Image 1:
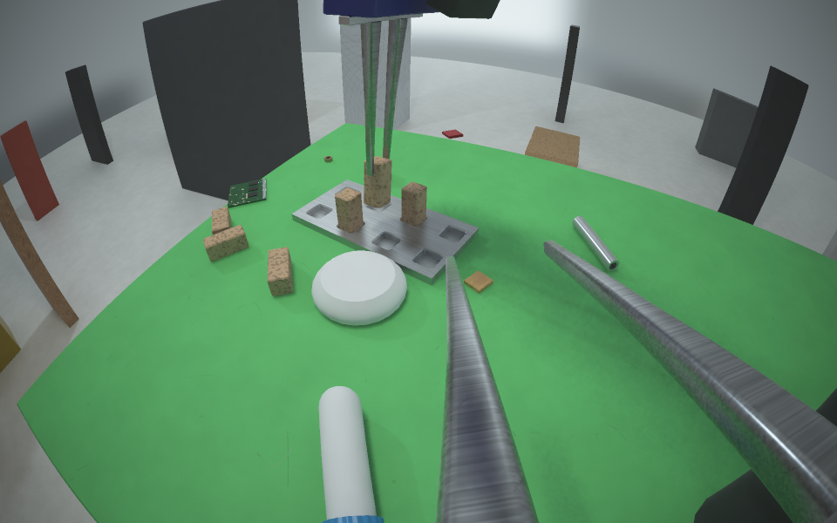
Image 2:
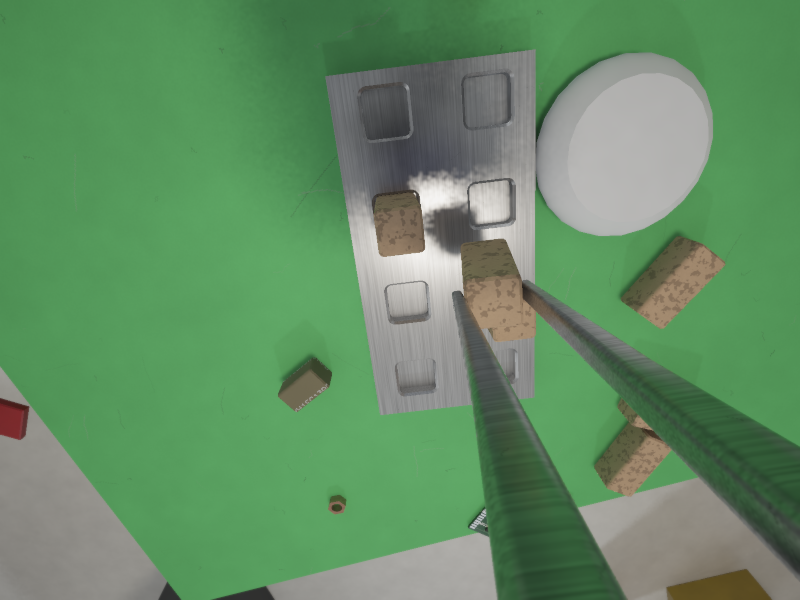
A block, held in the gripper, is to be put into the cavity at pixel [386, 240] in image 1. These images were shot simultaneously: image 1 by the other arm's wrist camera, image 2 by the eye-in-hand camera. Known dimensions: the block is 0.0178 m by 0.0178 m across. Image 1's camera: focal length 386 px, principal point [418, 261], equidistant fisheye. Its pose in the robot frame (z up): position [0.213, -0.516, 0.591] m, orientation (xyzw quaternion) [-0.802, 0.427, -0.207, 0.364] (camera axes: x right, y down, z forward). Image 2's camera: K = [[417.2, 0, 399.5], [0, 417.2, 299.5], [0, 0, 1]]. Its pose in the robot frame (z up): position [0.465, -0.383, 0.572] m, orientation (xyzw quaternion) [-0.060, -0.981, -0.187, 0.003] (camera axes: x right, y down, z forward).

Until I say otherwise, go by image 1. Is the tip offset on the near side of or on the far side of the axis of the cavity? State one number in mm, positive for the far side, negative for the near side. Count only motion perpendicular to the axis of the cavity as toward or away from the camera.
18.4

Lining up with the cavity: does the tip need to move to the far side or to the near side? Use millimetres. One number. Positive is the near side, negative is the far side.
18.4

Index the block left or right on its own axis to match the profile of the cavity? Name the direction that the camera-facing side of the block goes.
left

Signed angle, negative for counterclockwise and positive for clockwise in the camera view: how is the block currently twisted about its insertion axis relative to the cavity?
-3°

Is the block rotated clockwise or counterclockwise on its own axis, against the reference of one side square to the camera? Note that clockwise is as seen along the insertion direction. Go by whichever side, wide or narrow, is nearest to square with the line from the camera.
clockwise

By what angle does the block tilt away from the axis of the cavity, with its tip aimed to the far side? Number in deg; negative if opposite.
-8

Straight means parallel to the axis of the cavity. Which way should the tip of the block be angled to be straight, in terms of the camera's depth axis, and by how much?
Away from the camera, 8°
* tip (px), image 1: [377, 203]
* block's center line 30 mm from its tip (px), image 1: [377, 170]
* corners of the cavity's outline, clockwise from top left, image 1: [371, 242], [384, 231], [402, 238], [389, 249]
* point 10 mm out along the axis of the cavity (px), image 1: [386, 231]
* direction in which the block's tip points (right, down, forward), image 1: [-0.06, 0.84, 0.53]
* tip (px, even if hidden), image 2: [484, 261]
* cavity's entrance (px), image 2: [491, 204]
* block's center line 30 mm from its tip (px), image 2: [491, 291]
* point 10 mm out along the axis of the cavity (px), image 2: [497, 208]
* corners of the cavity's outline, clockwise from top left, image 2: [469, 185], [513, 179], [513, 223], [471, 228]
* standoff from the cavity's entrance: 26.9 mm
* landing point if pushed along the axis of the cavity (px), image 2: [471, 244]
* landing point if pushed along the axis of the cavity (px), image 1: [378, 228]

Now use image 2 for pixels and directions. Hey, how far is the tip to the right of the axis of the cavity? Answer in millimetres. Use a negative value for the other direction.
-7.8

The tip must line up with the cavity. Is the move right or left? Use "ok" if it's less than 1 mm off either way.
right
